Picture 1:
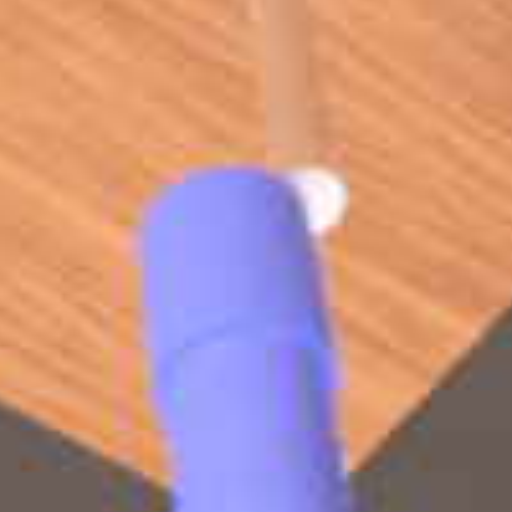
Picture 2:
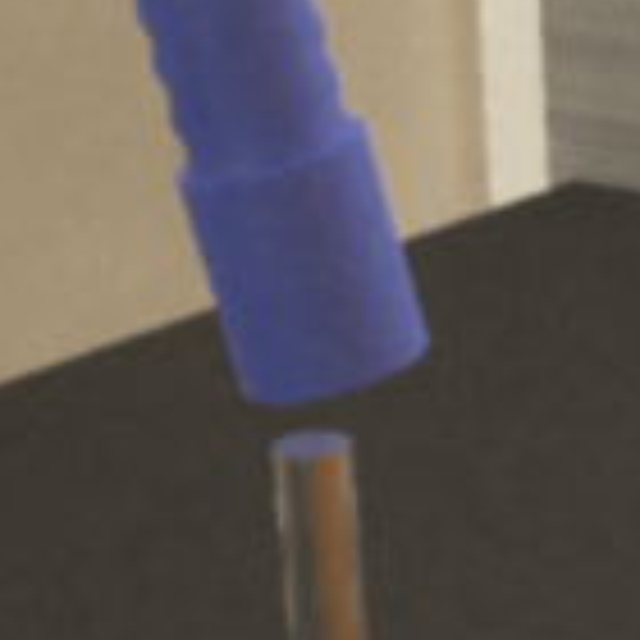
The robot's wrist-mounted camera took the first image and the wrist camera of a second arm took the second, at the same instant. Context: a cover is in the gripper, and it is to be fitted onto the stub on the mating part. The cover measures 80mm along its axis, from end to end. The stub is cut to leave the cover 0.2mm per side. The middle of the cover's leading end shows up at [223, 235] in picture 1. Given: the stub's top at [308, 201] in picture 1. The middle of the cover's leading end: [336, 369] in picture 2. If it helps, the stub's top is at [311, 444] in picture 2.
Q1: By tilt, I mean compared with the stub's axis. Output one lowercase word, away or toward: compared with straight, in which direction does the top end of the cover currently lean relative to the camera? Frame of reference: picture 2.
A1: away

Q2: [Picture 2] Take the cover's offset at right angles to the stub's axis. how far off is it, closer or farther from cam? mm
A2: farther, 7 mm

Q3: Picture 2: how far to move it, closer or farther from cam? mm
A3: closer, 7 mm

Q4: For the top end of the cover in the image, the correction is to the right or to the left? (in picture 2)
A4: right

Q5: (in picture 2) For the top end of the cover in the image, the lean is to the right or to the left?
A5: left

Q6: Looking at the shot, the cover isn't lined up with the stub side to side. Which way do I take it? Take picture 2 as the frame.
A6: Left

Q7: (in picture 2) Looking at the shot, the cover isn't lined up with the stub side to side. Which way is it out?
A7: Right
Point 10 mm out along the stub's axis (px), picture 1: [317, 261]
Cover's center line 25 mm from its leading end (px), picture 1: [254, 448]
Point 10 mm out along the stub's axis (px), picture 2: [301, 325]
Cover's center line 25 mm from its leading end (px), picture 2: [246, 74]
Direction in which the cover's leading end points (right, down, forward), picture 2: [0.24, 0.87, 0.42]
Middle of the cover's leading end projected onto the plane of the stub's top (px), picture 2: [340, 412]
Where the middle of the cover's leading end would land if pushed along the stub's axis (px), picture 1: [221, 214]

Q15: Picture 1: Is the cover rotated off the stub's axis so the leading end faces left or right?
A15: Left

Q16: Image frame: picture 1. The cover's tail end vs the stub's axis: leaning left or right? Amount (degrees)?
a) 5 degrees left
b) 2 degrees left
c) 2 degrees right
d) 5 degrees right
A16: c
